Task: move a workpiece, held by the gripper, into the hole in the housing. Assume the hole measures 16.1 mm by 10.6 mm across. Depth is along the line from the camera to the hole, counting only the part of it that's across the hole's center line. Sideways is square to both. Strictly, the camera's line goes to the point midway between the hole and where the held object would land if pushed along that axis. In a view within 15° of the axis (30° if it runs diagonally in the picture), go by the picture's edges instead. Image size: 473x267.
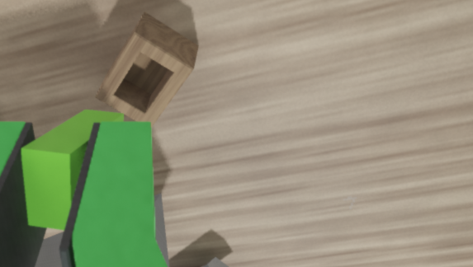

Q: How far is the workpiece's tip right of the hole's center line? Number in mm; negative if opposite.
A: -3.5

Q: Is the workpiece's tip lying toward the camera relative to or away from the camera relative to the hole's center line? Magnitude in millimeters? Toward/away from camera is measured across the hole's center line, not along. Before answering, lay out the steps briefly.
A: Leading end at [104, 142], hole at [142, 84]
Gap along the axis ≈ 37.3 mm
Pushed straight in, it lands at [135, 66]
Its miss has a component of 13.2 px toward the camera
Scale that way ≈ 3.15 px/mm
Offset = 13.2 / 3.15 = 4.2 mm
Final answer: toward, 4.2 mm

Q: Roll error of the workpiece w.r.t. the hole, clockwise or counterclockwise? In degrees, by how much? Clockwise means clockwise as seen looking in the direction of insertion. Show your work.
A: Across its leading end, its midline runs from [104, 111] to [104, 173]
Matched to the hole, that would run from [121, 117] to [88, 166]
So it's rolled about 32° counterclockwise
Final answer: counterclockwise, 32°

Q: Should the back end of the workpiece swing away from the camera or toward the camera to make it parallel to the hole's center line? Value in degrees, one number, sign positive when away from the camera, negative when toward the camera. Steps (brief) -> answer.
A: Leading end at [104, 142]
20 mm back along its center line: [65, 175]
If it were straight, that would be at [79, 202]
The difference has a component of 17.3 px toward the camera
At about 3.99 px/mm, that's 17.3 / 3.99 = 4.3 mm
Its back end leans asin(4.3 / 20) = 12° that way, so its leading end points away from the camera
Final answer: +12

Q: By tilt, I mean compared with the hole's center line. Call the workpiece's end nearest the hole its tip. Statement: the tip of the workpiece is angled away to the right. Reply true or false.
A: true

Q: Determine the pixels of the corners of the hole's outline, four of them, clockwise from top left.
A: [140, 52], [173, 72], [145, 113], [113, 95]

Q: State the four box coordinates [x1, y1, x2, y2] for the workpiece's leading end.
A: [85, 109, 123, 175]

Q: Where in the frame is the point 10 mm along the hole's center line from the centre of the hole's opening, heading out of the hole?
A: [136, 101]

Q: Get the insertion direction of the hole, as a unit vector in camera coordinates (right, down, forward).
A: [0.11, -0.57, 0.82]

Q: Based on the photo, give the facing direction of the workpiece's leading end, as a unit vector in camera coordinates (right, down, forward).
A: [0.22, -0.31, 0.93]

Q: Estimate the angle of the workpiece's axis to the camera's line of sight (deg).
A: 27°
